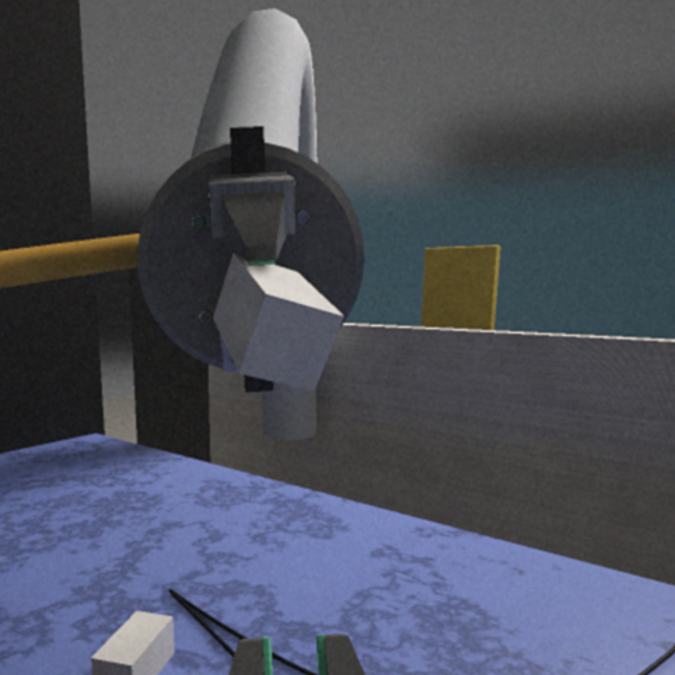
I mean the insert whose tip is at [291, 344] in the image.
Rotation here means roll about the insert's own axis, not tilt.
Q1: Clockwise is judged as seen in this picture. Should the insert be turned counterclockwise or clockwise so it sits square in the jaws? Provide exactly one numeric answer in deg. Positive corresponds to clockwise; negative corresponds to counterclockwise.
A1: -21
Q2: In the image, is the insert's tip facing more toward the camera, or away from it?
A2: toward
